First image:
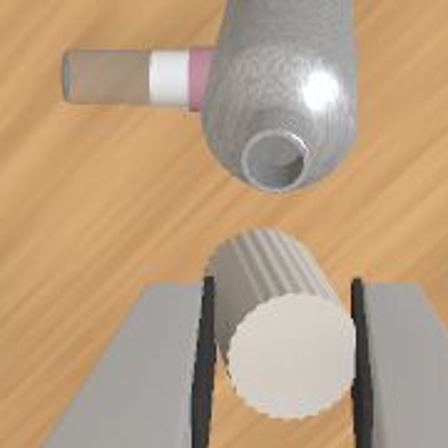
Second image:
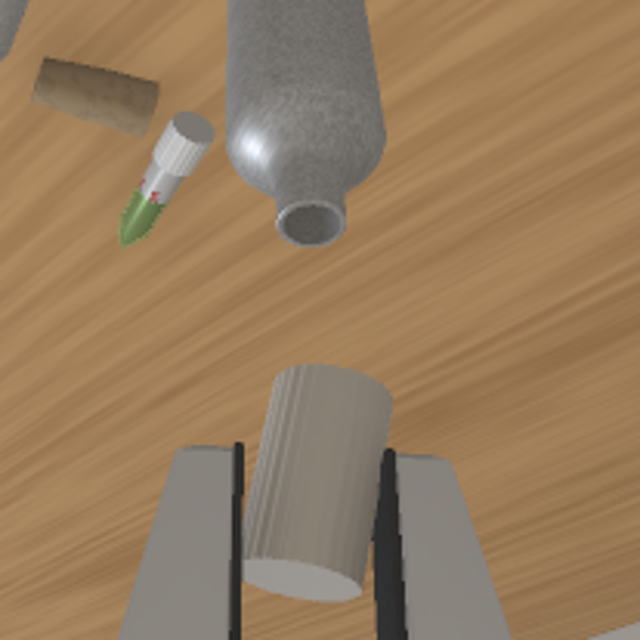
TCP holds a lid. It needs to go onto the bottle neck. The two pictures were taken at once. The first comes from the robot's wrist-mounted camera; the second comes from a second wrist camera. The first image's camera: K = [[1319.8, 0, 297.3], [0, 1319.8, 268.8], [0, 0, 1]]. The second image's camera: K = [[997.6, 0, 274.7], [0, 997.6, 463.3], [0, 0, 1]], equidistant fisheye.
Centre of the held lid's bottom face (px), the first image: [259, 284]
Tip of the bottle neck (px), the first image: [275, 162]
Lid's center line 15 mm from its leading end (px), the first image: [277, 321]
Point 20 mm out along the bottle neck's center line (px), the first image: [270, 212]
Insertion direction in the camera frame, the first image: [0.02, -0.46, 0.89]
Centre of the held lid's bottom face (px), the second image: [333, 394]
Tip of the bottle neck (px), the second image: [311, 225]
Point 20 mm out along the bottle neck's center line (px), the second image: [318, 319]
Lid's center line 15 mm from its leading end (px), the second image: [314, 492]
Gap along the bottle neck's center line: 36.3 mm
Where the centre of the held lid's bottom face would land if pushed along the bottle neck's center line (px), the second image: [319, 208]
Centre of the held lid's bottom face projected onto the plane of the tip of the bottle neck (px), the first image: [269, 183]
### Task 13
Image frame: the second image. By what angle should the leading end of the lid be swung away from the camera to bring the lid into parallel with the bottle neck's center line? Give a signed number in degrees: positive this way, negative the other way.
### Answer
+6.6
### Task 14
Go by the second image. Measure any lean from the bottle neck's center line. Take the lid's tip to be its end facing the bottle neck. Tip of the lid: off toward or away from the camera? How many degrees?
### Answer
Toward, 6.6°
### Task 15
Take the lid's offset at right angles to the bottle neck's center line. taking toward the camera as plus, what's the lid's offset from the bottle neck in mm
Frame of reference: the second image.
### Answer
+3.6 mm
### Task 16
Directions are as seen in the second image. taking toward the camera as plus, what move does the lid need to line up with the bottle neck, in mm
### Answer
-3.6 mm
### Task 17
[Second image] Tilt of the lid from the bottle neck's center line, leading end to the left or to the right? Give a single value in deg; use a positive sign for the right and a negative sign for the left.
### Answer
+13.0
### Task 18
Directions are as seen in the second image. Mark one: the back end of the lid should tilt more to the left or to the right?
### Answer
right
